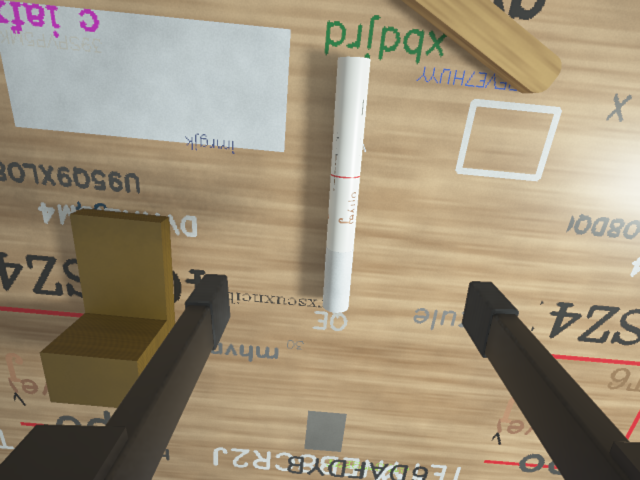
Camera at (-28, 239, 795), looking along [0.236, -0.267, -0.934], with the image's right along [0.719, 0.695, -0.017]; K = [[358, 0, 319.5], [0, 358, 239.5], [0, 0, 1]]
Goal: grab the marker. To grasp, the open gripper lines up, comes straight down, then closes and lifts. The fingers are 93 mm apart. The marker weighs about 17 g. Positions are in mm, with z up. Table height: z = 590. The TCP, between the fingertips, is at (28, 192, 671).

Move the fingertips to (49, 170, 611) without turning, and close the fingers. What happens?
The fingers miss it, and close on air.
